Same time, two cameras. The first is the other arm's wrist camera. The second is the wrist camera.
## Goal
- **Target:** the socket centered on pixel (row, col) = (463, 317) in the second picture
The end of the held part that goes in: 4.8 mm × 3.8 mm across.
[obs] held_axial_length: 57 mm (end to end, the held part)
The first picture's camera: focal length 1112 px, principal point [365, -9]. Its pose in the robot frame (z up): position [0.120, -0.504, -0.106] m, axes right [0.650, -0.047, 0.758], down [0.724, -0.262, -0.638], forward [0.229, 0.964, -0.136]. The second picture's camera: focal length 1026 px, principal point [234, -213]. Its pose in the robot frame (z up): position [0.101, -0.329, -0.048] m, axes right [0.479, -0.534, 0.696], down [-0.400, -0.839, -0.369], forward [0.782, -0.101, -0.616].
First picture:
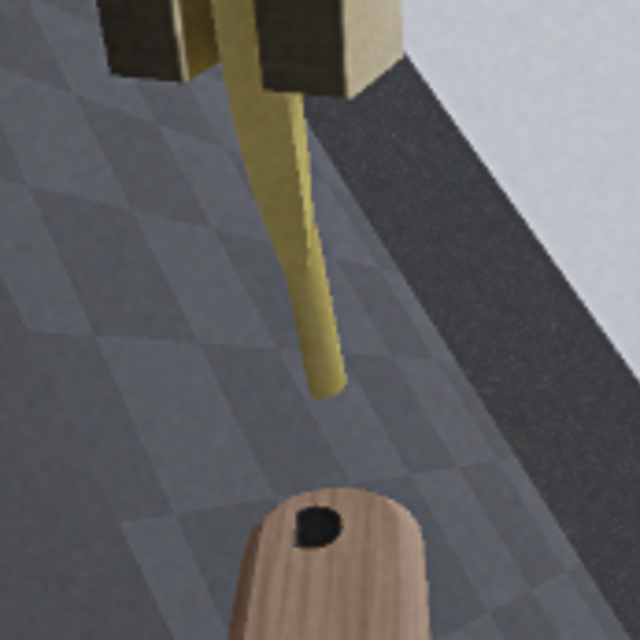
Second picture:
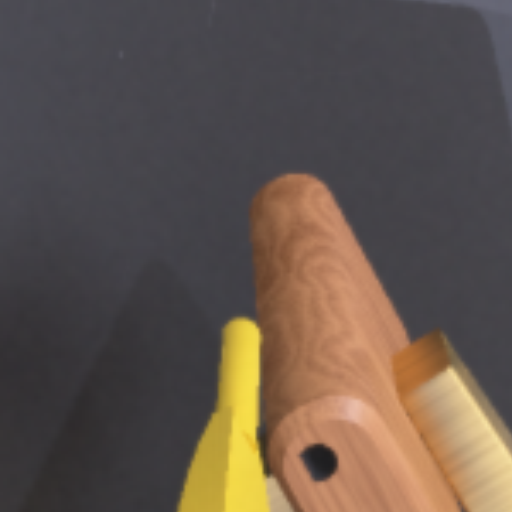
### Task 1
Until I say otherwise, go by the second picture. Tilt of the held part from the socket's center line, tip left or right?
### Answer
Right

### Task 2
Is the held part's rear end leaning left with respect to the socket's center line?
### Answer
Yes

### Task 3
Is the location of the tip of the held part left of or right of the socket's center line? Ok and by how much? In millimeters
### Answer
Left, 8.1 mm

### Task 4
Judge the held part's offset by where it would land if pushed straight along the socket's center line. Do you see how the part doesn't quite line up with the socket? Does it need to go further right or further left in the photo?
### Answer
It needs to go further right.

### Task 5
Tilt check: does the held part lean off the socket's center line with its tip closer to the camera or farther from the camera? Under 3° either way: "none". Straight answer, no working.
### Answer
none

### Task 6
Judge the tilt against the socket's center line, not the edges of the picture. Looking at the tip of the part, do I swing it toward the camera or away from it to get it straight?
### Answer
Away

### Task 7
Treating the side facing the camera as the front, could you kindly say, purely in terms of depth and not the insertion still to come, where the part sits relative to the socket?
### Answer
In front of it
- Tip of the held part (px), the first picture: [324, 385]
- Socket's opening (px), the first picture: [313, 527]
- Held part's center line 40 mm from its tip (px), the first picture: [254, 31]
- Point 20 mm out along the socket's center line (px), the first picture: [292, 329]
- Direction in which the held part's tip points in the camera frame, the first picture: [0.16, 0.95, 0.26]
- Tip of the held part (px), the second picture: [241, 335]
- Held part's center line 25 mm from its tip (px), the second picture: [230, 498]
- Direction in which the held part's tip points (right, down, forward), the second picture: [0.05, -0.14, 0.99]
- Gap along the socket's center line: 0.3 mm
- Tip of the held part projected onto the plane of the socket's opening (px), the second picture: [241, 334]
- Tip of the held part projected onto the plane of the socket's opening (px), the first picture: [324, 387]
